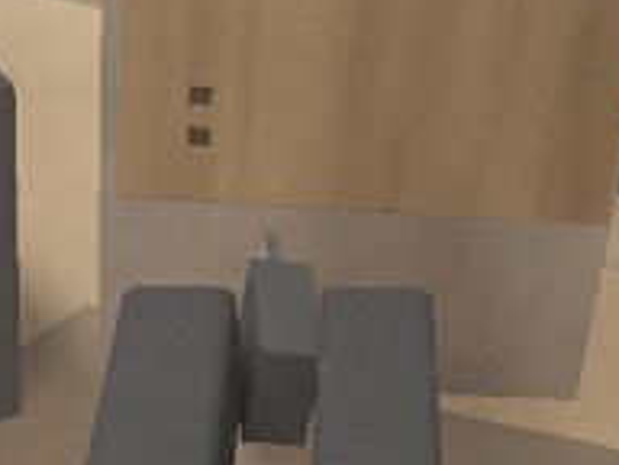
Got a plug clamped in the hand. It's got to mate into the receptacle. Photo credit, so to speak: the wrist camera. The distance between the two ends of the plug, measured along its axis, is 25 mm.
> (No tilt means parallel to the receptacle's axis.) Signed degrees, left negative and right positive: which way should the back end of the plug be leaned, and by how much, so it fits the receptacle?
-4°
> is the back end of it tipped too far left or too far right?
right
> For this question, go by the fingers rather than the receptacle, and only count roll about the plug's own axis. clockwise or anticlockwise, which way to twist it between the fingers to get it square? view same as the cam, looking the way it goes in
anticlockwise
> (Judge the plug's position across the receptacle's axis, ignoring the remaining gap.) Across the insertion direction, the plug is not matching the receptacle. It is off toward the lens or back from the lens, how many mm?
Back from the lens, 8.4 mm.
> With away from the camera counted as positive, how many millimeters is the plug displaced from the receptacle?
8.4 mm
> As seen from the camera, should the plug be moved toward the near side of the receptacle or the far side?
near
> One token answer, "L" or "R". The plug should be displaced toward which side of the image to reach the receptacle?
L
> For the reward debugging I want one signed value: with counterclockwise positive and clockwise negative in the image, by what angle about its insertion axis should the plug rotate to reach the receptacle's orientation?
6°
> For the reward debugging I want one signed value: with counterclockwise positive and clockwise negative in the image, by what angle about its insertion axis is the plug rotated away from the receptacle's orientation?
-6°
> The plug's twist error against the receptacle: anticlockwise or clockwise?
The twist error is clockwise.
